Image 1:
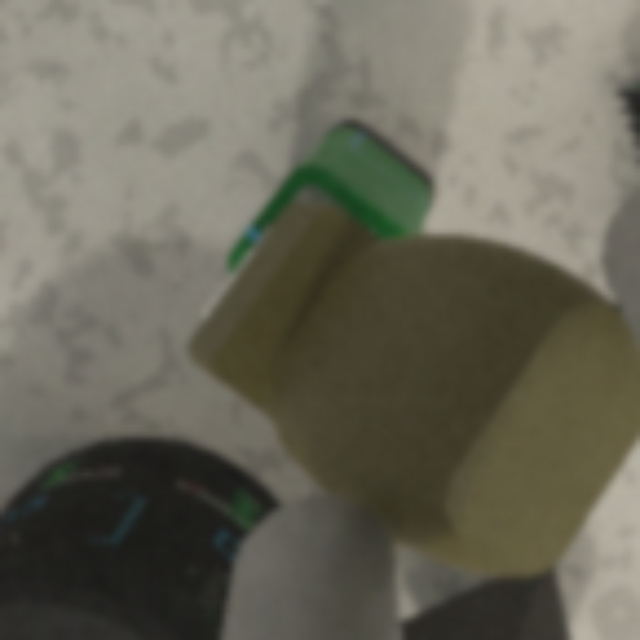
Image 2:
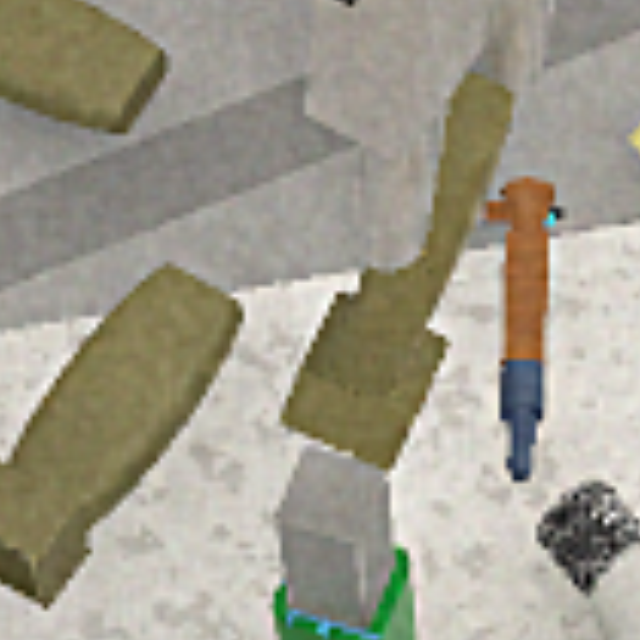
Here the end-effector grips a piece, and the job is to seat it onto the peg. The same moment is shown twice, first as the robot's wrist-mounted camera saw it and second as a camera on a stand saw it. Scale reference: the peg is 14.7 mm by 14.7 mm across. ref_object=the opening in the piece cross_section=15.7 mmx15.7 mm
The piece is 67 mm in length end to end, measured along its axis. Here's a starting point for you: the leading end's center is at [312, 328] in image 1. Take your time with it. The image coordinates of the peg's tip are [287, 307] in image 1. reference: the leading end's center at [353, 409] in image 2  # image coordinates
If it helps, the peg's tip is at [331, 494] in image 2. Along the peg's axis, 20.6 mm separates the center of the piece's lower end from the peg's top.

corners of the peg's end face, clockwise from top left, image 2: [305, 443], [390, 469], [358, 545], [273, 519]

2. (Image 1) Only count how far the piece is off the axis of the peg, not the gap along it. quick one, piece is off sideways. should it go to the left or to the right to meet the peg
to the left

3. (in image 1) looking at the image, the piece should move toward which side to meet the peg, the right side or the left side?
the left side
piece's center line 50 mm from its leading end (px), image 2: [441, 192]
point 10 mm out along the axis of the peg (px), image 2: [328, 464]
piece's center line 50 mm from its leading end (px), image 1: [476, 400]

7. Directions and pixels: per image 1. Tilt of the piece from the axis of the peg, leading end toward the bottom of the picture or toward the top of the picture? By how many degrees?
down, 6.2°

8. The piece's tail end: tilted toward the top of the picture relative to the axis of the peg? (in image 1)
yes
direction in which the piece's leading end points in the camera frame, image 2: [-0.28, 0.66, 0.70]
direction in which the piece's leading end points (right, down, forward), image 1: [-0.27, 0.05, 0.96]

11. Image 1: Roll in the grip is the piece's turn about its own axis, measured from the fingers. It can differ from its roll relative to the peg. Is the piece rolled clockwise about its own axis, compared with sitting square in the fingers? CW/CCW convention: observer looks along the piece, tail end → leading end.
no
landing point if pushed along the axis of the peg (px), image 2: [359, 472]
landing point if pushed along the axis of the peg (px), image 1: [334, 288]

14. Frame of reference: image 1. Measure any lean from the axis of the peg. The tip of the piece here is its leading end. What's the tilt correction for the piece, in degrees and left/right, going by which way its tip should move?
21.0° right
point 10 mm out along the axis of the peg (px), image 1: [275, 327]
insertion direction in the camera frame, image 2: [0.03, 0.51, 0.86]

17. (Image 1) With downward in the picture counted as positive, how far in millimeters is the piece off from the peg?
-2.4 mm

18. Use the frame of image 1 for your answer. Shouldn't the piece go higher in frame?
No

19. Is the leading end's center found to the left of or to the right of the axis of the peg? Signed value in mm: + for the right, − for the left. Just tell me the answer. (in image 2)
4.7
